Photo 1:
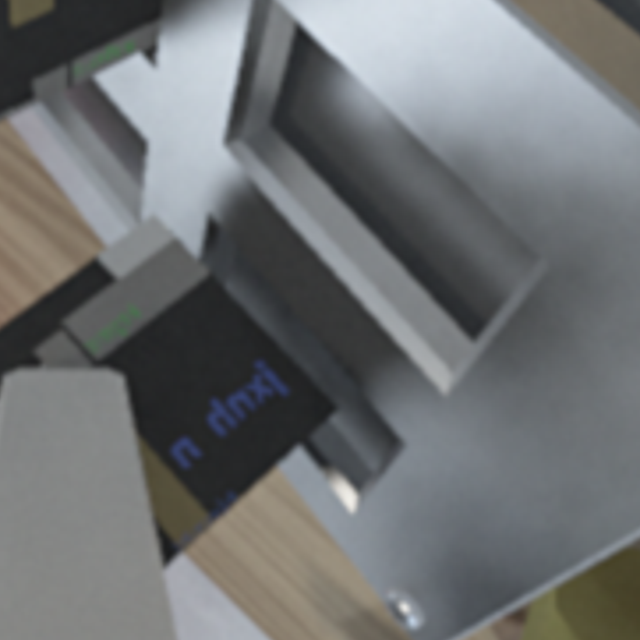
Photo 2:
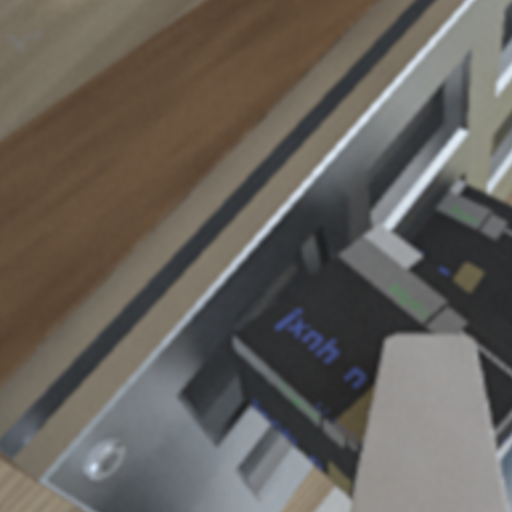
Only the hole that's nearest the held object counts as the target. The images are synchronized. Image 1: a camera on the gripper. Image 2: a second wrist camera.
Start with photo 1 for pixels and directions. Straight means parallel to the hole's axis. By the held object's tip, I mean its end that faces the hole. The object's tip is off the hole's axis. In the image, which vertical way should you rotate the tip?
Down

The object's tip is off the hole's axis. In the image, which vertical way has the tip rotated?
Up

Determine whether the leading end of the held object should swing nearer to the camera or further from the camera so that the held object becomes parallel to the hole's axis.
nearer

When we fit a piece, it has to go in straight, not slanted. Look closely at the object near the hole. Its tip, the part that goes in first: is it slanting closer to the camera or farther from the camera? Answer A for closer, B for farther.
B

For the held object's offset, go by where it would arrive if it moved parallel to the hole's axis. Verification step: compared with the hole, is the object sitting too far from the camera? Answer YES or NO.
YES

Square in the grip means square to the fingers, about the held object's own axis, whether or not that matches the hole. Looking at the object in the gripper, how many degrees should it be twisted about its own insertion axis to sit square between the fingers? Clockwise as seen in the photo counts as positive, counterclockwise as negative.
-10°

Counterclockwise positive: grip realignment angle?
+10°

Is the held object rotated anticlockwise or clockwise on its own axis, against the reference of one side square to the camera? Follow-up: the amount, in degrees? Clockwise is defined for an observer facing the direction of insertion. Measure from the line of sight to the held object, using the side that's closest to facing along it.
anticlockwise, 6°

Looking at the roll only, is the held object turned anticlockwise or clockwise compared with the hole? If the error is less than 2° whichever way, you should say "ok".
clockwise

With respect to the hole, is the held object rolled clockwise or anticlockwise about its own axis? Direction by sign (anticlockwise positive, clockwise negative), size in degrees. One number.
-9
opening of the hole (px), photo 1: [282, 365]
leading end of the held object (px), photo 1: [222, 338]
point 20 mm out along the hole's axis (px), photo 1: [123, 462]
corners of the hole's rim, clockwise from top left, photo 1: [213, 224], [395, 439], [348, 501], [195, 308]
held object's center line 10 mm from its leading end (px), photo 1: [156, 392]
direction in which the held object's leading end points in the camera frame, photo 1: [0.75, -0.57, 0.35]
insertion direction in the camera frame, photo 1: [0.85, -0.47, 0.24]
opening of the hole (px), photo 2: [268, 338]
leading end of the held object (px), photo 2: [309, 309]
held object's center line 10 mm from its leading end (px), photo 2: [360, 352]
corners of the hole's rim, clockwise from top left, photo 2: [318, 233], [333, 297], [220, 440], [184, 392]
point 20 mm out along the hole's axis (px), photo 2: [385, 409]
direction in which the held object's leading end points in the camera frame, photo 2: [-0.75, -0.60, 0.29]
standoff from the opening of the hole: 2.7 mm
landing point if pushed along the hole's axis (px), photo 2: [294, 300]
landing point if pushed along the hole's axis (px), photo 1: [243, 326]
